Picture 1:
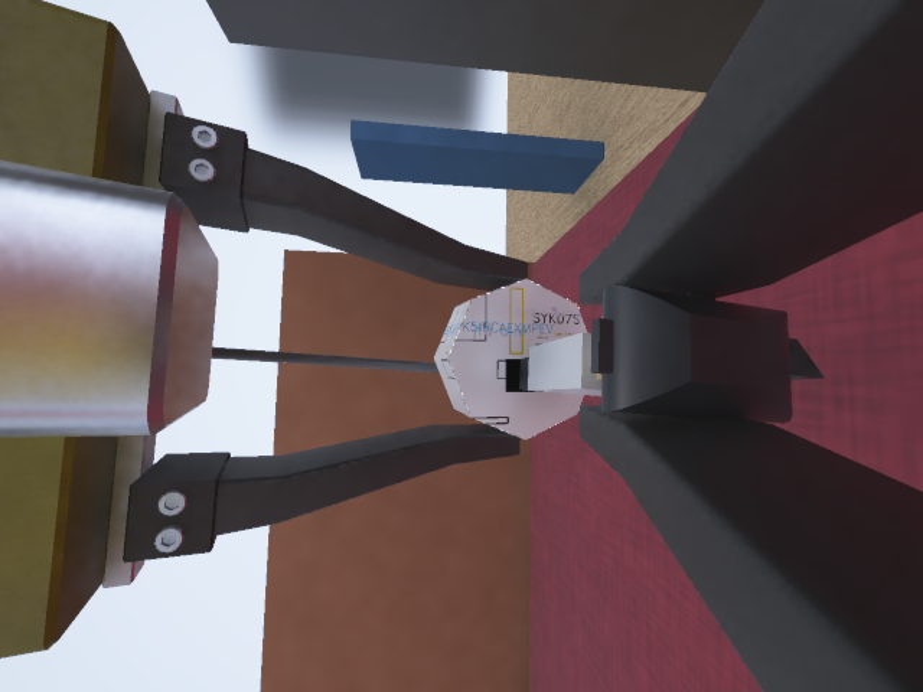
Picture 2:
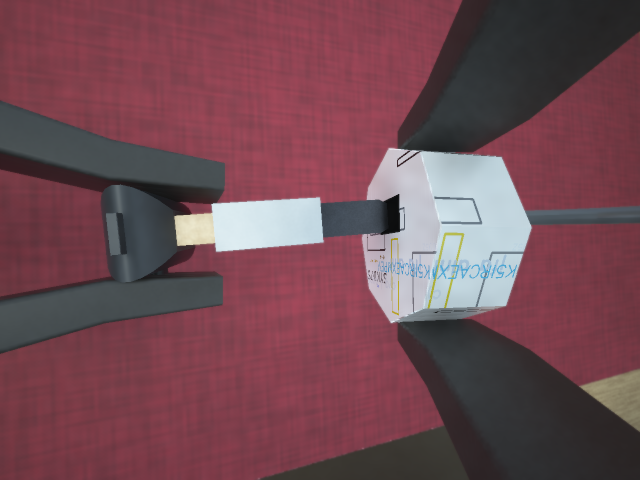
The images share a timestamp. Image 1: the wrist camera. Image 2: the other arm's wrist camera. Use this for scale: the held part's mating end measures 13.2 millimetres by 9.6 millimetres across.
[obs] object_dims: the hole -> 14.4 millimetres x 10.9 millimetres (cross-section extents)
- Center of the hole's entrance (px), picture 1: [526, 375]
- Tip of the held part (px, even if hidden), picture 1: [534, 376]
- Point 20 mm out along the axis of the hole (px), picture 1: [555, 378]
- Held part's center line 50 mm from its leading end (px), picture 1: [636, 364]
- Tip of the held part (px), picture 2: [380, 216]
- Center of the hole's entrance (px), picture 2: [389, 216]
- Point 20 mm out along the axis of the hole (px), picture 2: [325, 214]
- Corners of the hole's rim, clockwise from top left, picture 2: [380, 202], [399, 193], [400, 231], [380, 235]
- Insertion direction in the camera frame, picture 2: [0.99, 0.01, 0.17]
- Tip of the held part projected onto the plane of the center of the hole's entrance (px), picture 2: [386, 216]
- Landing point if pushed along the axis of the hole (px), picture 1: [532, 376]

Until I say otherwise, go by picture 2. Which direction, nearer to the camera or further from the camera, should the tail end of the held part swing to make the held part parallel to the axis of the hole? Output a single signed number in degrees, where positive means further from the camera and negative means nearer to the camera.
+0.8

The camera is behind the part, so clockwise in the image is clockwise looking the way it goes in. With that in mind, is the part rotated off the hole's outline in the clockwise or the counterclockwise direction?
It's rotated off in the clockwise direction.

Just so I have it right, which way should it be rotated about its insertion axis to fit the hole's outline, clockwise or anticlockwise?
Anticlockwise

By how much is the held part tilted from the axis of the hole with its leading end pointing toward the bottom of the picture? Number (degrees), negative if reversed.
-5.2

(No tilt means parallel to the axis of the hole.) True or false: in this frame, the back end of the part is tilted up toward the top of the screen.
False

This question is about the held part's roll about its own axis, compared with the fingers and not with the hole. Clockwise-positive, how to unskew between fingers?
-4.7°

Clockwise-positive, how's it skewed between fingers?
+4.7°

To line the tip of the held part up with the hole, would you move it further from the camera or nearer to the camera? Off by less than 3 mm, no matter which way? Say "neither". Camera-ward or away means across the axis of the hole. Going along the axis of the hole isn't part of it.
neither

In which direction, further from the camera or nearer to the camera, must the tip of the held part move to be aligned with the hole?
Nearer

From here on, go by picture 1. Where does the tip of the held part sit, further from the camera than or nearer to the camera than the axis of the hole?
Further
